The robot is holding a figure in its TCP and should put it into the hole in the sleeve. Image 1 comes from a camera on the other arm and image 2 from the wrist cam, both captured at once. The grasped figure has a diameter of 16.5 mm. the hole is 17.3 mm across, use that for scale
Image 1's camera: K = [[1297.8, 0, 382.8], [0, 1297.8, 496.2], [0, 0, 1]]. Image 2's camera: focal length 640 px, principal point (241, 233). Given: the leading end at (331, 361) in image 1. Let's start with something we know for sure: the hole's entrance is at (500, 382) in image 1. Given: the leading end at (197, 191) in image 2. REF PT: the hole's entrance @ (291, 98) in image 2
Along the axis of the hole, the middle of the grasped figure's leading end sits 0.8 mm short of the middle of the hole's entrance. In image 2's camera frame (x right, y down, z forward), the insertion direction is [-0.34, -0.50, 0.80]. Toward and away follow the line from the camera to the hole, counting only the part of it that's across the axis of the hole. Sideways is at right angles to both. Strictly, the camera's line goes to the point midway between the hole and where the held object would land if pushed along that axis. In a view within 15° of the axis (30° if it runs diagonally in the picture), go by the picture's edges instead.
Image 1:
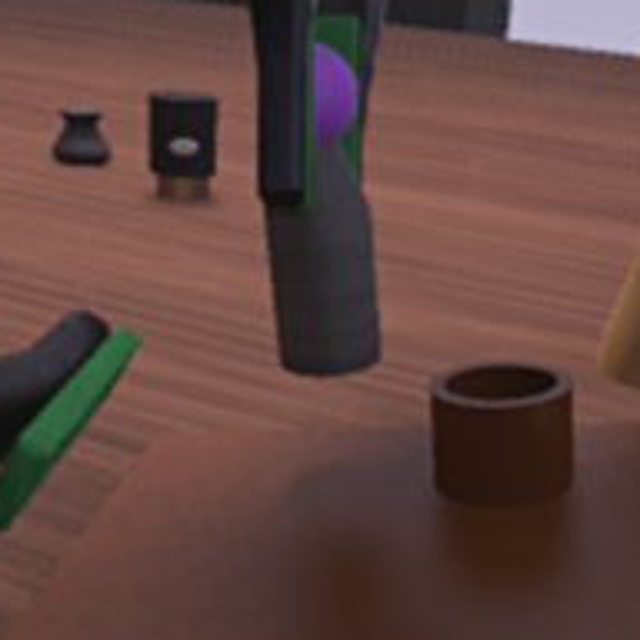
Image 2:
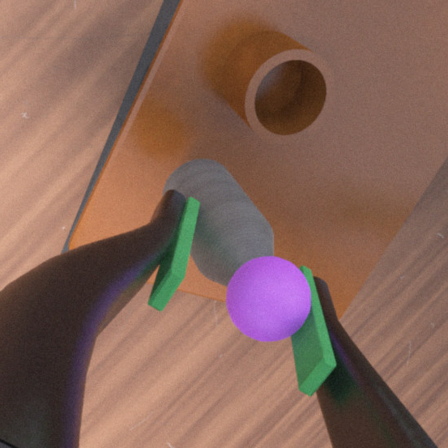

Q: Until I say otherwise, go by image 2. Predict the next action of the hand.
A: Move the figure 29 mm right and 1 mm to the near side. Then push it straight in.
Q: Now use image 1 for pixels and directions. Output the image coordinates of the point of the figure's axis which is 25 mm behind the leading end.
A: (317, 204)
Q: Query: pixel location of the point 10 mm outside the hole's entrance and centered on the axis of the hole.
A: (498, 317)
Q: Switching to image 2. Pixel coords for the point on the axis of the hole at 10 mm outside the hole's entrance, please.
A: (310, 114)
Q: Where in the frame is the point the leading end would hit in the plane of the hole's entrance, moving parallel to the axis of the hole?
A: (196, 189)
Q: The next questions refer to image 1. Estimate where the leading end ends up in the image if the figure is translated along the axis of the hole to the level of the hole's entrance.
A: (331, 366)
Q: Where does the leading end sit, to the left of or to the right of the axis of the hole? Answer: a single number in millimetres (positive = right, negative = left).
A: -26
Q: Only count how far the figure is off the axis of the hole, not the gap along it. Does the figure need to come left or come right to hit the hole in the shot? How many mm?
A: Right, 26 mm
